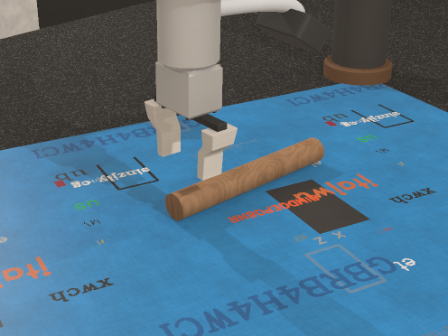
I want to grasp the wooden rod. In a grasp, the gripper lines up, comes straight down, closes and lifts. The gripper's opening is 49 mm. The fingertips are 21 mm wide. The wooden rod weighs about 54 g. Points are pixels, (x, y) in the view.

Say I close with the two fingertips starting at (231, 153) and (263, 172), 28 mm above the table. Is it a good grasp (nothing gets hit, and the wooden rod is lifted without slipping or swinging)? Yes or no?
No
